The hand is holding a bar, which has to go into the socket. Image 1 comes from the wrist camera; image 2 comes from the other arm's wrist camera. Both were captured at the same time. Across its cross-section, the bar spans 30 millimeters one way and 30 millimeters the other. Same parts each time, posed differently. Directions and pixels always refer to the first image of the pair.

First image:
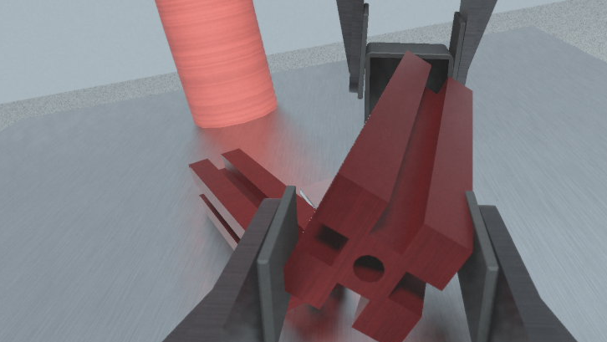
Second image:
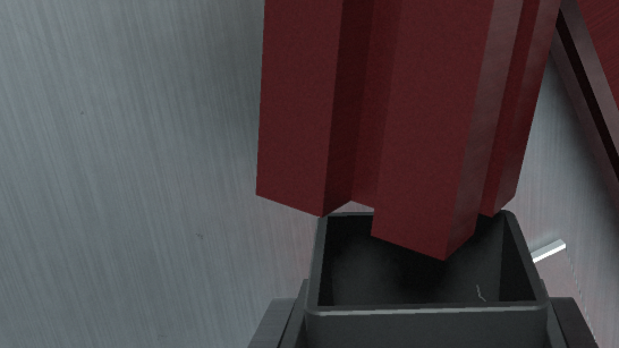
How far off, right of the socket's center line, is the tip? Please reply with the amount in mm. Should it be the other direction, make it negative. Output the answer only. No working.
4

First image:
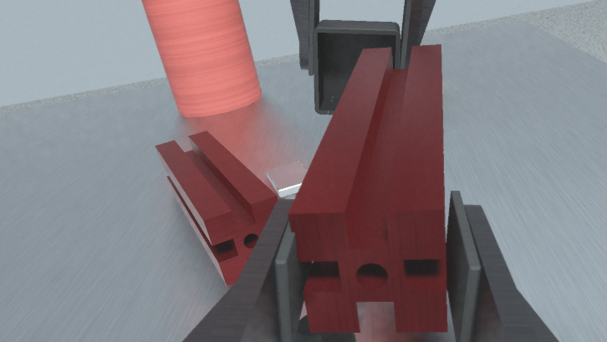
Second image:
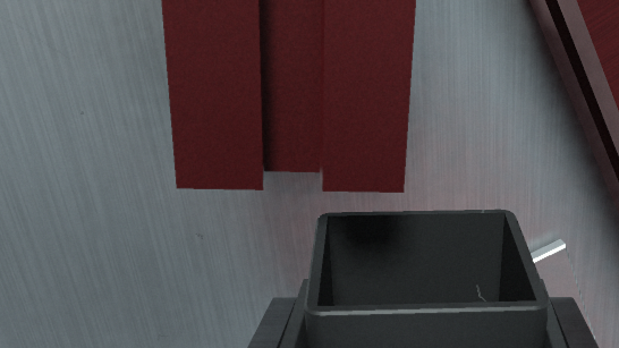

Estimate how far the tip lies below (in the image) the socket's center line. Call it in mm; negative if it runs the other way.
1

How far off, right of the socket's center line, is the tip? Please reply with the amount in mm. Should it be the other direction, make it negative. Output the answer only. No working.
20

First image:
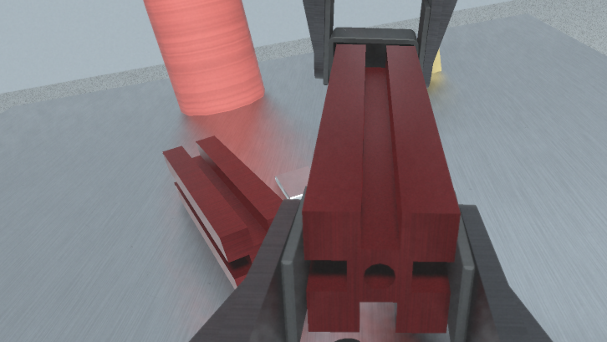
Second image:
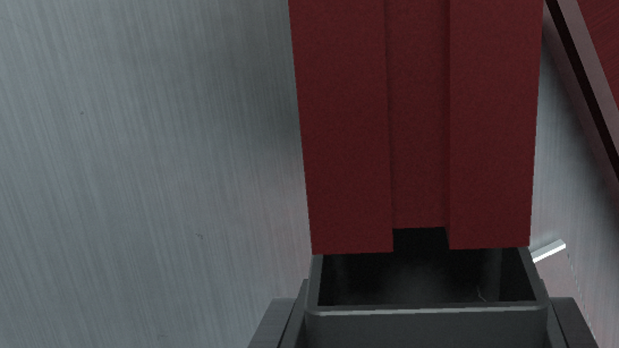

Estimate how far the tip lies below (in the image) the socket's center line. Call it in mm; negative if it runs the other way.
-2

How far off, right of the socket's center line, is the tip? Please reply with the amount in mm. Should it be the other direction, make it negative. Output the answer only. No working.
1
